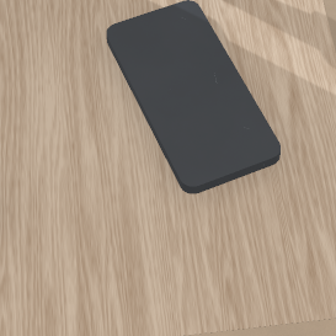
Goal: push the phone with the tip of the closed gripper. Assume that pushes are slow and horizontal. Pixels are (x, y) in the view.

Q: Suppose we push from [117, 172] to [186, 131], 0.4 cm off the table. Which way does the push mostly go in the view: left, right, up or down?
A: right

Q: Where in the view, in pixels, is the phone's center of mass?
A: [190, 91]

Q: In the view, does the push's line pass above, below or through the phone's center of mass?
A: Below it

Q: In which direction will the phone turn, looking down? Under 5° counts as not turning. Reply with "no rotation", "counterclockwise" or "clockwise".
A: counterclockwise
